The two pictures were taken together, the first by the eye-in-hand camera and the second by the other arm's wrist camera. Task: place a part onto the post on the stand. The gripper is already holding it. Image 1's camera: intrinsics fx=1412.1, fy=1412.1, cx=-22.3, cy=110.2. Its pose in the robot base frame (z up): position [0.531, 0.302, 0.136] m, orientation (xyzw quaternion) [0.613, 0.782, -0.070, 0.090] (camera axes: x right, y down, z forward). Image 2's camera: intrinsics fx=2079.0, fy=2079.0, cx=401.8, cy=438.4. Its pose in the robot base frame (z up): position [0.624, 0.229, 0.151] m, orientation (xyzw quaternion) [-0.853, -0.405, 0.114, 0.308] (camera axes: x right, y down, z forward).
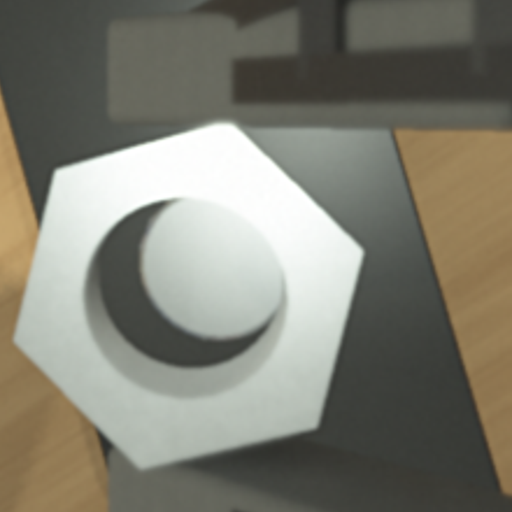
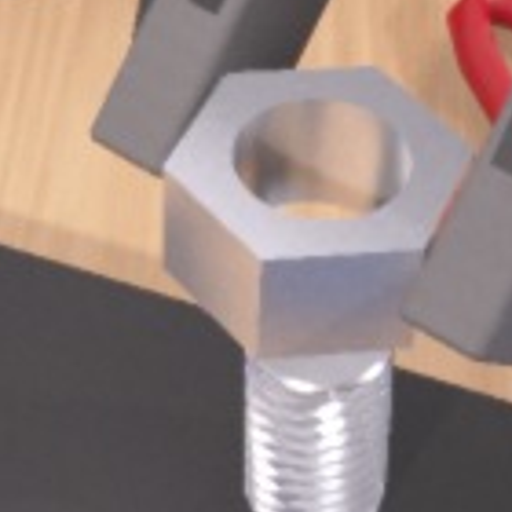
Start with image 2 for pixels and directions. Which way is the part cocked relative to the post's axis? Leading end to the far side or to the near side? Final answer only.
Near side

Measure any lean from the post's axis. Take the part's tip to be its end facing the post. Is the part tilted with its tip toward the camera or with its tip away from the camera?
It's tilted 2.2° with its tip toward the camera.

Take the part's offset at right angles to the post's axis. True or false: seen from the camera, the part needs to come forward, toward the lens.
False

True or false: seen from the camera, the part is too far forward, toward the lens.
True
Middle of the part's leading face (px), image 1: (189, 277)
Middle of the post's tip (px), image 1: (216, 263)
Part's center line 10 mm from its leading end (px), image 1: (184, 296)
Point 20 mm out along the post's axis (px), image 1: (195, 297)
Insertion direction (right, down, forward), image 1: [0.23, 0.00, 0.97]
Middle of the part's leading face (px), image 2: (314, 261)
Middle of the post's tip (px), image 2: (320, 331)
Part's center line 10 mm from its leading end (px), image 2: (321, 160)
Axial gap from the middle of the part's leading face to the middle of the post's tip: 9 mm
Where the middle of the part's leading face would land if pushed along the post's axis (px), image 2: (311, 342)
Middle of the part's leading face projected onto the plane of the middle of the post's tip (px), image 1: (199, 263)

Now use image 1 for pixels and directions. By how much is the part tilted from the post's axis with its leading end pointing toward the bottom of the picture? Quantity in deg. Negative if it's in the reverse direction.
0.0
